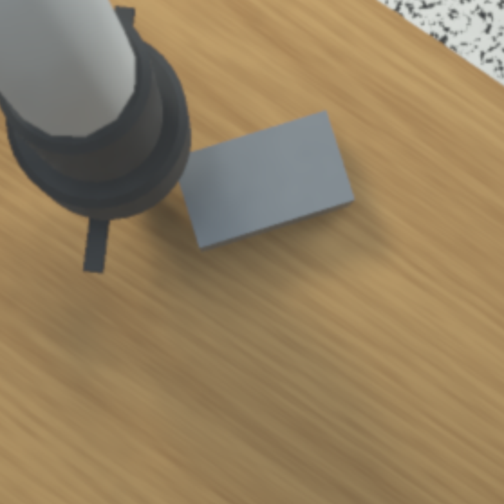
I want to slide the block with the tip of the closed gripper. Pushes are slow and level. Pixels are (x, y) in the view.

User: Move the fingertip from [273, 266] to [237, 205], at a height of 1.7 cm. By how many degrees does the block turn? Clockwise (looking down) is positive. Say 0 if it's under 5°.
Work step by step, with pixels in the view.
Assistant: In the view, it goes mostly up.
The center of mass is at [262, 182].
The push's line passes left of the center of mass.
Pushing up, left of the center of mass, turns it clockwise.
Answer: 25
